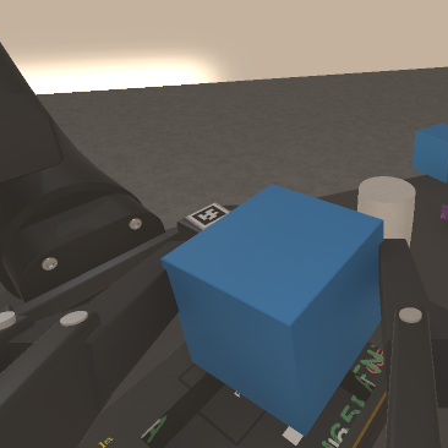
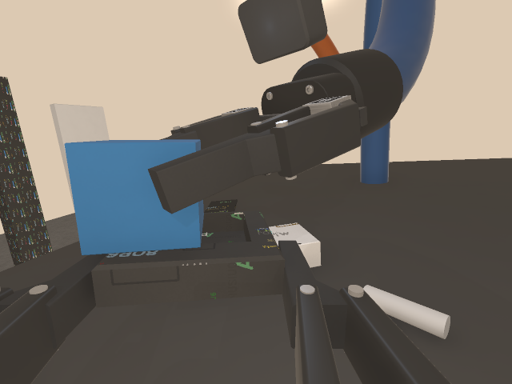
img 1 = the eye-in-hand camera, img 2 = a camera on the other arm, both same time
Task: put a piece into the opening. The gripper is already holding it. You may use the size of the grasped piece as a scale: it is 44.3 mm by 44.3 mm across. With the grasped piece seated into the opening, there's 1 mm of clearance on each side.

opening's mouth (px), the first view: (264, 410)
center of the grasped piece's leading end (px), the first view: (292, 339)
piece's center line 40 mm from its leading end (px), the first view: (279, 243)
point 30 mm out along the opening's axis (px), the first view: (250, 338)
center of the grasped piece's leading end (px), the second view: (155, 231)
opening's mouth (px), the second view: (202, 226)
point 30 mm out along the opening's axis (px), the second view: (199, 168)
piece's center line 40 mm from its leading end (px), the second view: (147, 146)
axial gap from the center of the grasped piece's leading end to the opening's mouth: 1.1 mm
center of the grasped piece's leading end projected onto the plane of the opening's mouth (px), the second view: (155, 233)
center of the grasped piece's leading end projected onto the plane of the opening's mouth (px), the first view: (292, 341)

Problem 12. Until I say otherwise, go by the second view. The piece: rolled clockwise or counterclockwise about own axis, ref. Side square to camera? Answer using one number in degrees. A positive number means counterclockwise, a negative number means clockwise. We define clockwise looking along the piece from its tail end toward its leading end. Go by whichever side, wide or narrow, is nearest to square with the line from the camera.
-13

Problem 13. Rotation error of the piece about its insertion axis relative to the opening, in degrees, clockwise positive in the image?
-2

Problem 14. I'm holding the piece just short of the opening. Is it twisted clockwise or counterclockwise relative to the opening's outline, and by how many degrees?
Counterclockwise, 2 degrees.

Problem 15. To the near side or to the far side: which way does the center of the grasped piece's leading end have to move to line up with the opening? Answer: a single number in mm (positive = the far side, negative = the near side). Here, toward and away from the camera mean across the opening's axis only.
+4.2

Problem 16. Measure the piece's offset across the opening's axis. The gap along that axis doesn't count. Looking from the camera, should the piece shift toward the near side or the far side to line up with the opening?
Far side

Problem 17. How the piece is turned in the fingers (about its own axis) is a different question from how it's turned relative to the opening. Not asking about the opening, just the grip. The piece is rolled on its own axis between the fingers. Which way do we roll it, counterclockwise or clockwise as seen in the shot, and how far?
Counterclockwise, 30°

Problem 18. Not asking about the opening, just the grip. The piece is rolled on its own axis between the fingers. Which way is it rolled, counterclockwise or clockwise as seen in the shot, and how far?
Clockwise, 30°

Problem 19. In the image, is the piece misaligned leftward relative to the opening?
Yes

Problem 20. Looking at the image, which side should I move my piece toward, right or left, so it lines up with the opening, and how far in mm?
Right, 22.4 mm

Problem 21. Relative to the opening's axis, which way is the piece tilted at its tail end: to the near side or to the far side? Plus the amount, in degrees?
near side, 1°
